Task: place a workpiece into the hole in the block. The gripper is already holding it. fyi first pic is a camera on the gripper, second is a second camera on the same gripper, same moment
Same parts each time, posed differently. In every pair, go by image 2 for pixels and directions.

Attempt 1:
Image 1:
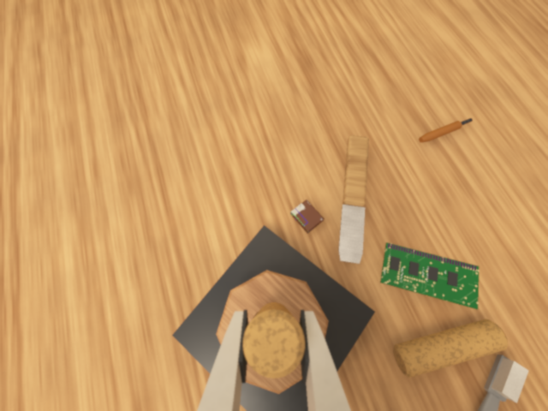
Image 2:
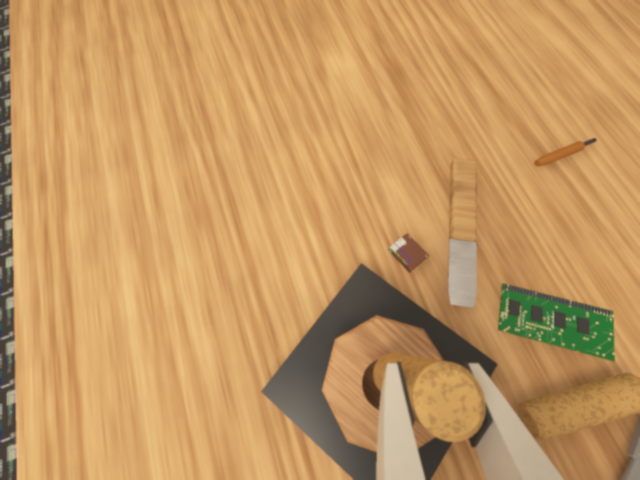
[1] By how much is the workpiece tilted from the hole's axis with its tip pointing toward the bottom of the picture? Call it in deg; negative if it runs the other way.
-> -1.1
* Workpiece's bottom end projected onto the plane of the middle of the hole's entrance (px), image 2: [389, 373]
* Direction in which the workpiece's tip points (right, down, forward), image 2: [0.00, 0.31, 0.95]

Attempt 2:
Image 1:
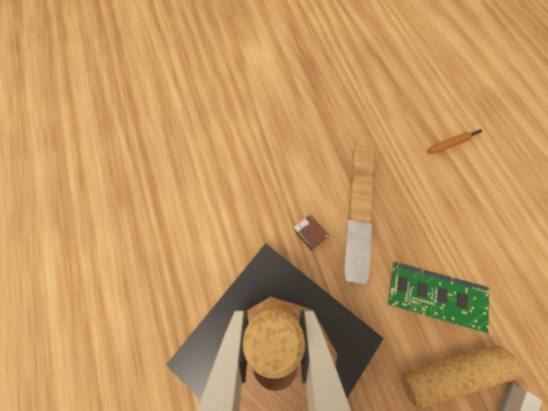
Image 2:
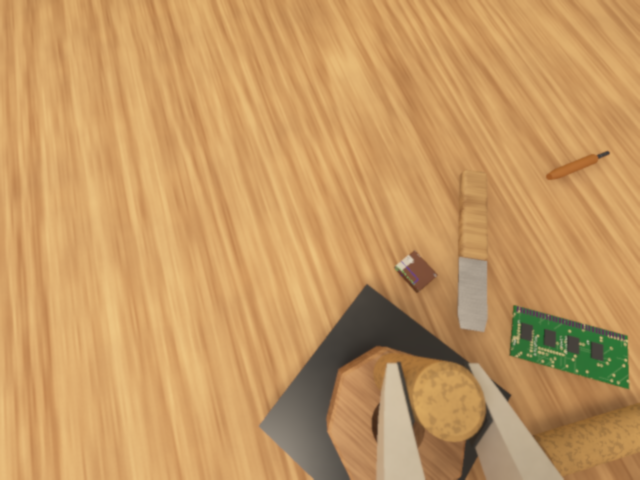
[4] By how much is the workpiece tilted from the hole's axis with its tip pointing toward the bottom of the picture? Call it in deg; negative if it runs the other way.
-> 0.0
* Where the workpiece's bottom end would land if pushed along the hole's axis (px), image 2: [392, 374]
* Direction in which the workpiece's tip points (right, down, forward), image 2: [0.00, 0.31, 0.95]

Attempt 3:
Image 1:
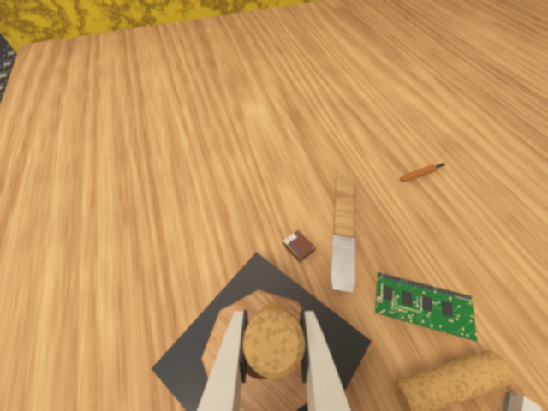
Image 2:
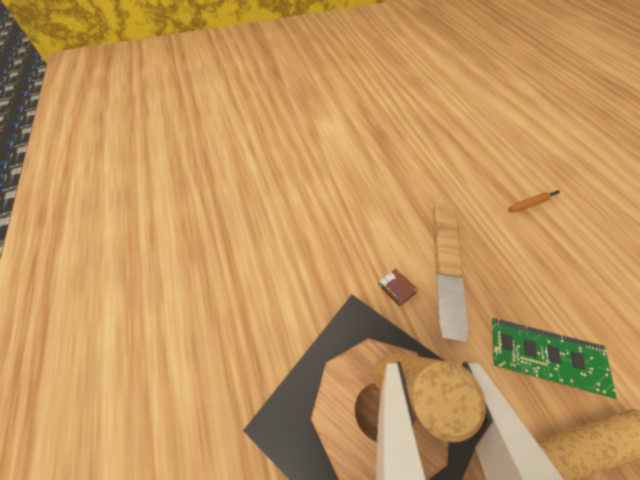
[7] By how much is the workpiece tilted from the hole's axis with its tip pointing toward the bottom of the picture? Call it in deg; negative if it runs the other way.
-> -14.9
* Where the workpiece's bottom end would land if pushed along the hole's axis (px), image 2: [391, 375]
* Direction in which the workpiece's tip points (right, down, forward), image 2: [0.00, 0.31, 0.95]
